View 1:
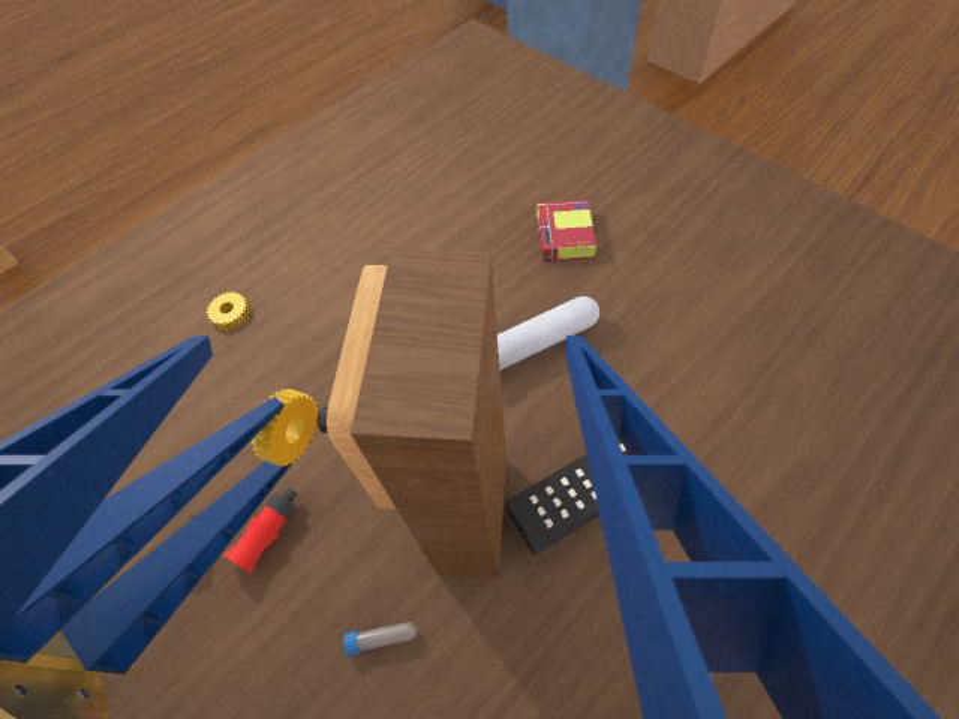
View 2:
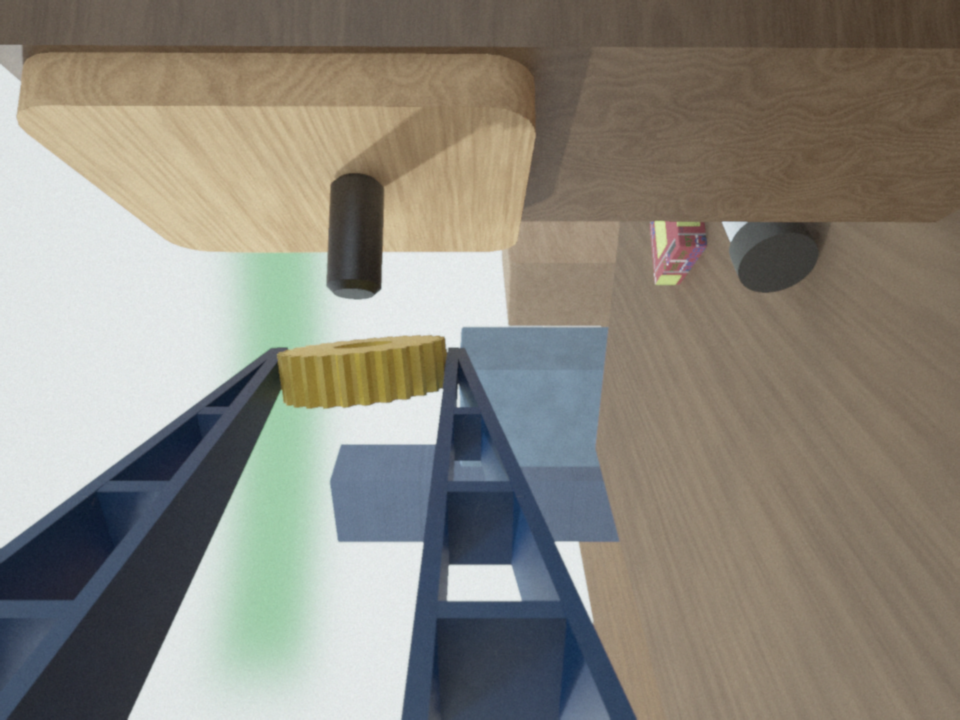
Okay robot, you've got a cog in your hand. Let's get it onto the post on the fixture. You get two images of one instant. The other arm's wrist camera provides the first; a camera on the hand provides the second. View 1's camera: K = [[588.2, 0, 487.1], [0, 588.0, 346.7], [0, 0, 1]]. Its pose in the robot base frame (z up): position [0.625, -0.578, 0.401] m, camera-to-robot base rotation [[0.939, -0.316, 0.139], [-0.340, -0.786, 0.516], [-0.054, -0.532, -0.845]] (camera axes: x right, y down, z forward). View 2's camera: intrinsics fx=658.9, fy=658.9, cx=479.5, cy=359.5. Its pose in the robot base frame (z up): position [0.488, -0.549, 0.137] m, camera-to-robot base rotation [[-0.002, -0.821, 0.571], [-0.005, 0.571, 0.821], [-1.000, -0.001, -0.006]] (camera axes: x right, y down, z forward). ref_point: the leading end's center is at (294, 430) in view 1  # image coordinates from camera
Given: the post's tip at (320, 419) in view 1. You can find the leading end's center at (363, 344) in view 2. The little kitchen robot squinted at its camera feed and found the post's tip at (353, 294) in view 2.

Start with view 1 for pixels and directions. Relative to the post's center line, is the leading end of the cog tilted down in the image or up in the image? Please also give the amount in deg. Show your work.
Leading end at (294, 430)
10 mm back along its center line: (277, 423)
If it were straight, that would be at (273, 429)
The difference has a component of 5.3 px up in the image
At about 2.21 px/mm, that's 5.3 / 2.21 = 2.4 mm
Its back end leans asin(2.4 / 10) = 14° that way, so its leading end points down in the image
So: Down, 14°
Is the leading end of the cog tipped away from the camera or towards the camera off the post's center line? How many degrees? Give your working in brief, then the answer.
Leading end at (294, 430)
10 mm back along its center line: (277, 423)
If it were straight, that would be at (273, 429)
The difference has a component of 1.9 px away from the camera
At about 0.96 px/mm, that's 1.9 / 0.96 = 2.0 mm
Its back end leans asin(2.0 / 10) = 12° that way, so its leading end points towards the camera
So: Towards, 12°
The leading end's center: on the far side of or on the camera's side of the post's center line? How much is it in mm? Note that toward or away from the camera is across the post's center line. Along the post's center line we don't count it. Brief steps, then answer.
View 1: leading end at (294, 430), post at (320, 419)
View 2: leading end at (363, 344), post at (353, 294)
Let g be the gap along the axis, d the offset away from view 1's camera, and s the offset downward in view 1
s ≈ 5.5 mm
In view 1 it looks 10.8 mm out along the axis: 0.94 g - 0.35 d = 10.8
In view 2 it looks 2.2 mm across the axis (right is positive): 0.98 d + 0.22 s = 2.2
Solving: g = 11.9 mm, d = 1.0 mm
So: Far side, 1.0 mm
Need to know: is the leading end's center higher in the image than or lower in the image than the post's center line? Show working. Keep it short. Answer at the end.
Leading end at (294, 430), post at (320, 419)
Gap along the axis ≈ 11.9 mm
Pushed straight on, it lands at (320, 431)
Its miss has a component of 12.4 px down in the image
Scale that way ≈ 2.24 px/mm
Offset = 12.4 / 2.24 = 5.5 mm
So: Lower
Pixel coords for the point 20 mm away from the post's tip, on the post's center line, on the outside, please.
(277, 417)
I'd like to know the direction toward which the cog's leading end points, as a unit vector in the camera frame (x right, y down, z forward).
[0.92, 0.25, -0.32]
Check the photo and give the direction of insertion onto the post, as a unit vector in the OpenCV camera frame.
[1.00, 0.04, -0.09]
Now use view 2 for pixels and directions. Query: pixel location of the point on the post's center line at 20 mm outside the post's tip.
(350, 387)
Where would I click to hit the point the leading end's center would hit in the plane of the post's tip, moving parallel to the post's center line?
(364, 288)
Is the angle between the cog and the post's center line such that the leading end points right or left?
Left
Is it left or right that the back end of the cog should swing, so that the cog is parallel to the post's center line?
Left
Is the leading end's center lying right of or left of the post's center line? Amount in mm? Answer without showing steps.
Right, 2.3 mm
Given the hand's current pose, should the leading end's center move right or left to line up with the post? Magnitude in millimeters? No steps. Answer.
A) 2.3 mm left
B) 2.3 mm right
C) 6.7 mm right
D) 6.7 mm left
A
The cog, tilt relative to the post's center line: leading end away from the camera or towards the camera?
Towards
